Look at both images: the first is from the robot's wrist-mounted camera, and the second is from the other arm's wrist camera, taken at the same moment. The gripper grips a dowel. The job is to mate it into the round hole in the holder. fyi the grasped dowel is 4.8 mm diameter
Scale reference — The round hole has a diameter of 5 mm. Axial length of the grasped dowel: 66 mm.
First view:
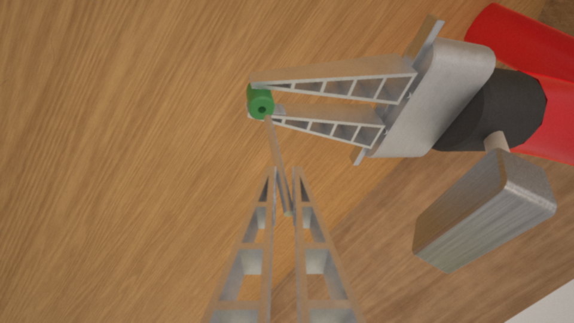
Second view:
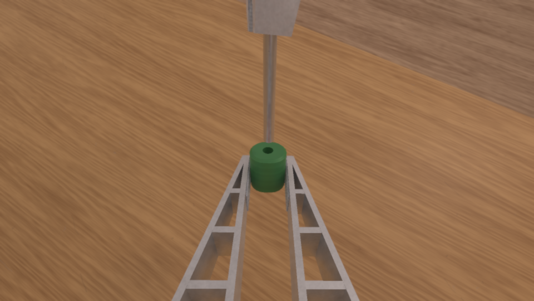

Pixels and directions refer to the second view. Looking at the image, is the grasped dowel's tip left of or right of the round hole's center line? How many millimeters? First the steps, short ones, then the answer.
Tip at (268, 139), round hole at (267, 150)
Gap along the axis ≈ 7.8 mm
Pushed straight in, it lands at (268, 153)
Its miss has a component of 0.6 px right
Scale that way ≈ 2.15 px/mm
Offset = 0.6 / 2.15 = 0.3 mm
=> right, 0.3 mm
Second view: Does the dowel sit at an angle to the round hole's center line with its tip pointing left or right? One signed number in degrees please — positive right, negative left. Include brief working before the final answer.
Tip at (268, 139)
30 mm back along its center line: (269, 73)
If it were straight, that would be at (269, 73)
The difference has a component of 0.0 px left
At about 2.73 px/mm, that's 0.0 / 2.73 = 0.0 mm
Its tail end leans asin(0.0 / 30) = 0° that way
=> 0
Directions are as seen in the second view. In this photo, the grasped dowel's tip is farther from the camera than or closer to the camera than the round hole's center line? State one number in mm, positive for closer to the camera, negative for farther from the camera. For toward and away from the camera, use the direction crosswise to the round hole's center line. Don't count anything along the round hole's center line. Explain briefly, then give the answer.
The second view: tip at (268, 139), round hole at (267, 150)
The first view: tip at (267, 117), round hole at (262, 109)
Let g be the gap along the axis, d the offset away from the second view's camera, and s the offset to the right in the second view
s ≈ 0.3 mm
In the second view it looks 4.7 mm out along the axis: 0.78 g + 0.62 d = 4.7
In the first view it looks 2.2 mm across the axis (right is positive): -0.95 d + 0.32 s = 2.2
Solving: g = 7.8 mm, d = -2.2 mm
=> 2.2
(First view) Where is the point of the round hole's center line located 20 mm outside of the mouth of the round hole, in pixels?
(266, 131)
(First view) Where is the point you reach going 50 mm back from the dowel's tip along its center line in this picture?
(282, 183)
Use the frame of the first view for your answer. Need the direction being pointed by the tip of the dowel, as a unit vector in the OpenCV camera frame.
[-0.20, -0.73, 0.65]
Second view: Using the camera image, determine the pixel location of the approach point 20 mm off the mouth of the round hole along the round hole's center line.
(268, 112)
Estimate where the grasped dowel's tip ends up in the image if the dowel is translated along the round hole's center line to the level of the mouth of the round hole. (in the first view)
(265, 109)
